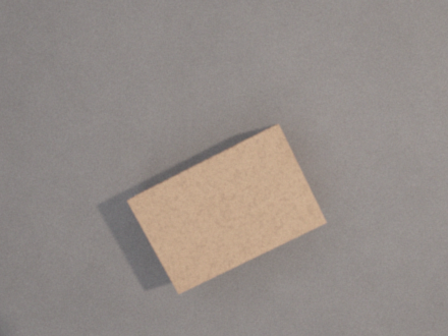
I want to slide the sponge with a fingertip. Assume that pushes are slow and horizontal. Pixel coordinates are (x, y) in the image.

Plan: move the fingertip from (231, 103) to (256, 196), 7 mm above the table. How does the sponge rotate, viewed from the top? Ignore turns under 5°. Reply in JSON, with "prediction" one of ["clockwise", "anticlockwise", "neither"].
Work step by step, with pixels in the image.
In the image, it goes mostly down.
The center of mass is at (228, 207).
The push's line passes right of the center of mass.
Pushing down, right of the center of mass, turns it clockwise.
Answer: {"prediction": "clockwise"}
